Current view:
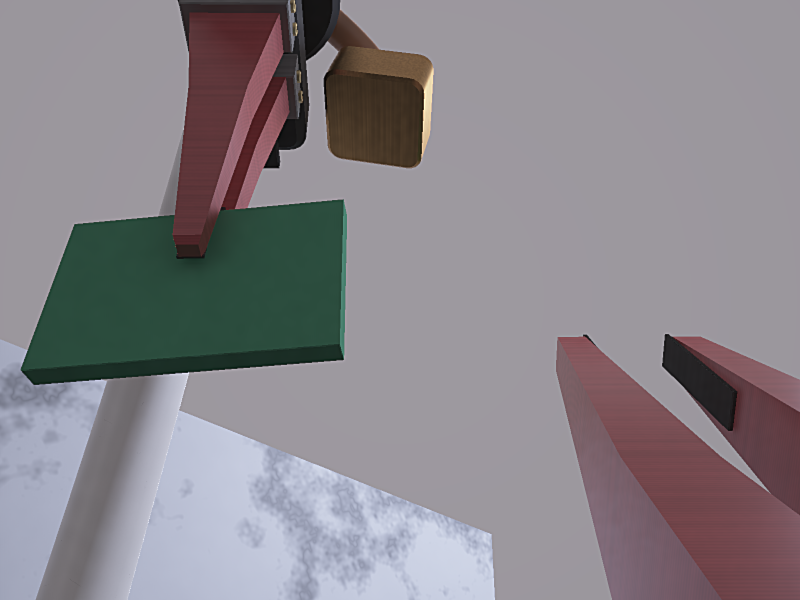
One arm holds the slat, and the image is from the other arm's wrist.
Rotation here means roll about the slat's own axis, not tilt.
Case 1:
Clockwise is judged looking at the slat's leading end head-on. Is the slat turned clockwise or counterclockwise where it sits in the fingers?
Counterclockwise
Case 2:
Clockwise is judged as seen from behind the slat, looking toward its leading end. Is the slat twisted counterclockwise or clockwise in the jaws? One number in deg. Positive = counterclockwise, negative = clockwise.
-7
